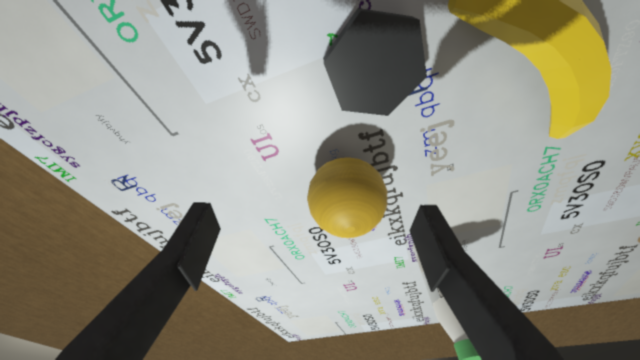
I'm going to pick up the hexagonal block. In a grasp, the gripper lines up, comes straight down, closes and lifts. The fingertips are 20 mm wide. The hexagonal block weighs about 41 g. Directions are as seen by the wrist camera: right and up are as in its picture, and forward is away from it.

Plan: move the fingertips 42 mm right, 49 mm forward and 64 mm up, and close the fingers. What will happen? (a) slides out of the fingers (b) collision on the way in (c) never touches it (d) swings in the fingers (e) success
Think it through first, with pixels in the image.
Open fingertips: (304, 115) and (445, 117)
Their height above the table: 19 mm
Way in: clear.
Between the pads: nothing. They close 4 mm short of it.
Answer: c
